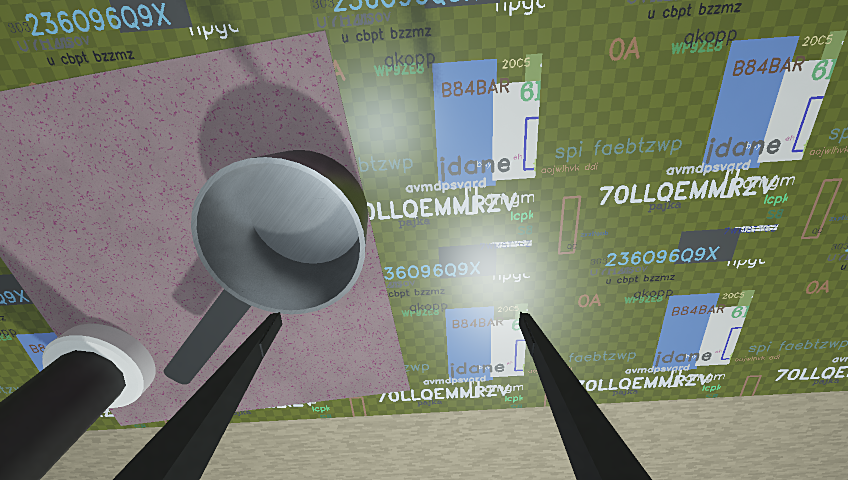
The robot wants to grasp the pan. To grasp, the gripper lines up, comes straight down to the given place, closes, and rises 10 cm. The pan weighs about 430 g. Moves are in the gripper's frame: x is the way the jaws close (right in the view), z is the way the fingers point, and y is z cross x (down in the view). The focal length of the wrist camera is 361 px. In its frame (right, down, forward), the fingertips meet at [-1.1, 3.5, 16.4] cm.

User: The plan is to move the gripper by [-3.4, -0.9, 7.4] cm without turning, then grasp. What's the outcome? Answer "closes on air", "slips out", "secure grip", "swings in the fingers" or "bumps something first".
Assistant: closes on air

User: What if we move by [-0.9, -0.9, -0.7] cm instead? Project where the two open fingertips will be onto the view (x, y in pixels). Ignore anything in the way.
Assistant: [250, 310] and [503, 310]

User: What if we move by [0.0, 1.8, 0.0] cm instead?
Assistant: [287, 349] and [515, 348]

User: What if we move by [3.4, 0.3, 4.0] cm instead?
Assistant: [368, 279] and [561, 278]

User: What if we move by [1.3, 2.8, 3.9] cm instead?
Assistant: [334, 317] and [519, 317]

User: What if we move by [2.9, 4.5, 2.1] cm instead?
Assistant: [360, 362] and [553, 362]

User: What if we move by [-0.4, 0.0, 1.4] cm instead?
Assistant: [283, 300] and [503, 300]

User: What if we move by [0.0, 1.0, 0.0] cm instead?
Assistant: [285, 336] and [517, 336]

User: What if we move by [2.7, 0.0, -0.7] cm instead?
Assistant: [336, 328] and [583, 327]
